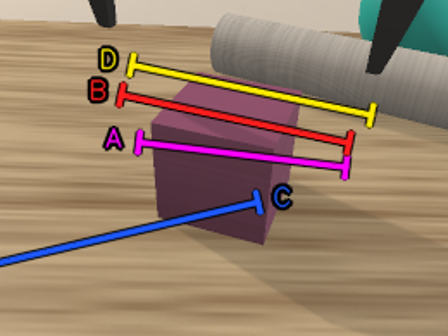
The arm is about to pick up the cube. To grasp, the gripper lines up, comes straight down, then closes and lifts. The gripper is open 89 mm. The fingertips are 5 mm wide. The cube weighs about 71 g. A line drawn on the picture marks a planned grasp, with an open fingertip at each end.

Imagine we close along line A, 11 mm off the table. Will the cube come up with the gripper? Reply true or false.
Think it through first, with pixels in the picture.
Open fingertips: [138, 142] and [345, 167]
Way in: clear.
The fingers overlap it by 31 mm from their tips.
Width at the pads: 43 mm
Once gripped, the pads press on it about 5° from head-on.
Weight: about 71 g
Center of mass: [229, 154], 16 mm horizontally from the middle of where it's gripped
The pads can hold that.
Answer: true
